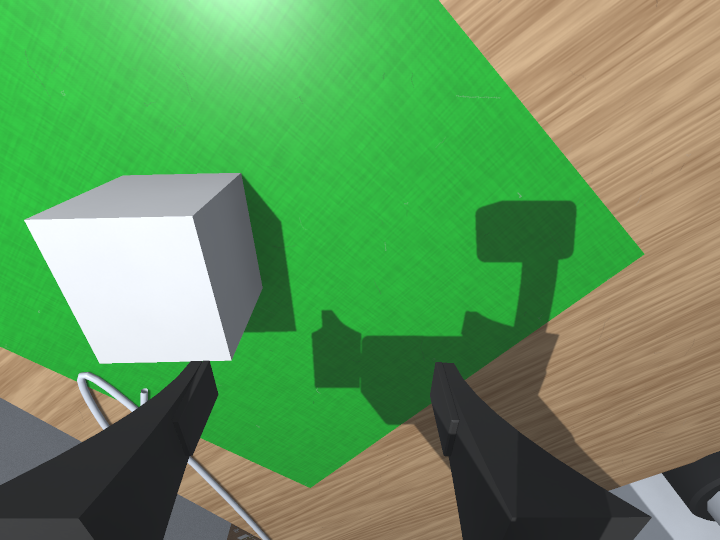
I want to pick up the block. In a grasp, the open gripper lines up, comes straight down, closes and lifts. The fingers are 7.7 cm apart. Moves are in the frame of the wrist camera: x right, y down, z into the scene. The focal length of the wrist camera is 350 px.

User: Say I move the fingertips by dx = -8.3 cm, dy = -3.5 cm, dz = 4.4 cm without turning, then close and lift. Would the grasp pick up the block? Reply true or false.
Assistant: true

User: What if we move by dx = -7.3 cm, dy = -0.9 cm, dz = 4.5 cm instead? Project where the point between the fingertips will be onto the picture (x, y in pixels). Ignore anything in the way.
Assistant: (181, 330)

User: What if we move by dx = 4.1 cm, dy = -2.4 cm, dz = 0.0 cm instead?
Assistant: (440, 311)

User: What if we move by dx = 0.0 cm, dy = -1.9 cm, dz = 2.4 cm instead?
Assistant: (330, 316)

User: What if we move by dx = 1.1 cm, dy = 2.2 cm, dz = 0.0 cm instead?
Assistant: (354, 439)
